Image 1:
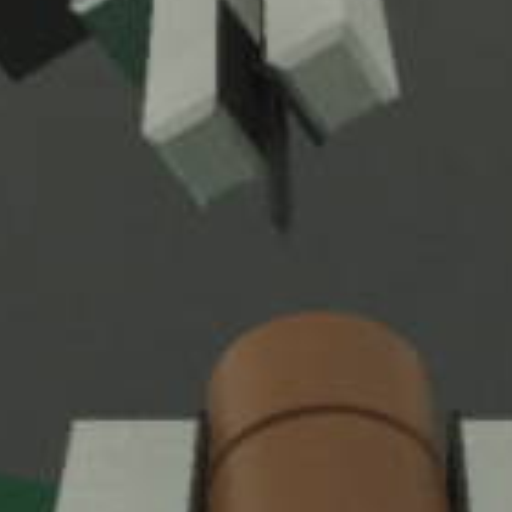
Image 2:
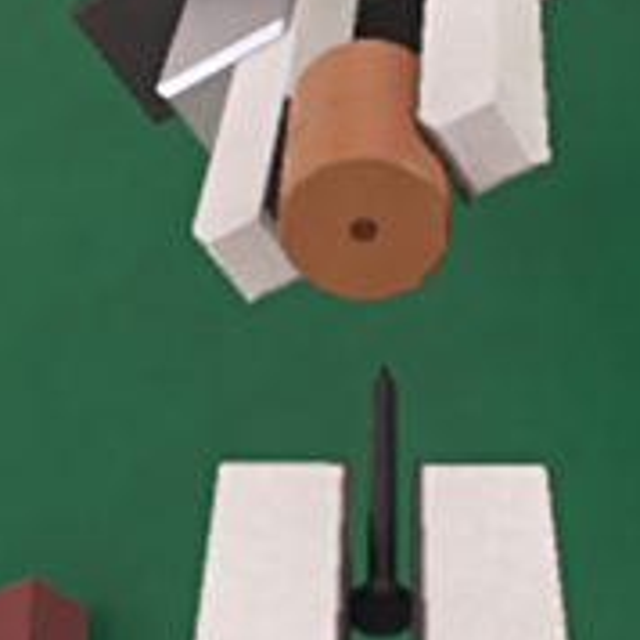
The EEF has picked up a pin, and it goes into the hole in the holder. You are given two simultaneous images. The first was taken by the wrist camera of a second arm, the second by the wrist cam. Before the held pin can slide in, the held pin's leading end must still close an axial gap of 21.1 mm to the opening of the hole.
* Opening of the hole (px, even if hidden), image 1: (317, 395)
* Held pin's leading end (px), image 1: (282, 237)
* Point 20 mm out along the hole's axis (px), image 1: (305, 239)
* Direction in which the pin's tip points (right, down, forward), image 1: [0.05, 0.60, -0.80]
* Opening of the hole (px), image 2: (363, 230)
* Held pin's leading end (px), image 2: (383, 365)
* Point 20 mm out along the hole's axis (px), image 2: (360, 362)
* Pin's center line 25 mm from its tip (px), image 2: (381, 591)
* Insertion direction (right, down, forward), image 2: [0.01, -0.61, 0.79]
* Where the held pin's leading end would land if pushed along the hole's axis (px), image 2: (384, 225)
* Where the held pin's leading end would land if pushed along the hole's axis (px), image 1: (291, 401)
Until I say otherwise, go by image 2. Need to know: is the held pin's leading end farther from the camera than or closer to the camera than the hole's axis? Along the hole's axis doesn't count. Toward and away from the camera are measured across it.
Closer
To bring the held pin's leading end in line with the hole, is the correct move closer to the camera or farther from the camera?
Farther
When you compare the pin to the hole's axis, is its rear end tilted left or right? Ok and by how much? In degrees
0 degrees
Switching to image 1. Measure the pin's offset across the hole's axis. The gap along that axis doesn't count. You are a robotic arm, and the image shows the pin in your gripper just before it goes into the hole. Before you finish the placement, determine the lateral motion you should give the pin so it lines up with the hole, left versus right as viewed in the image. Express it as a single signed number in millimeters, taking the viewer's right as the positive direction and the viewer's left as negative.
+2.0 mm
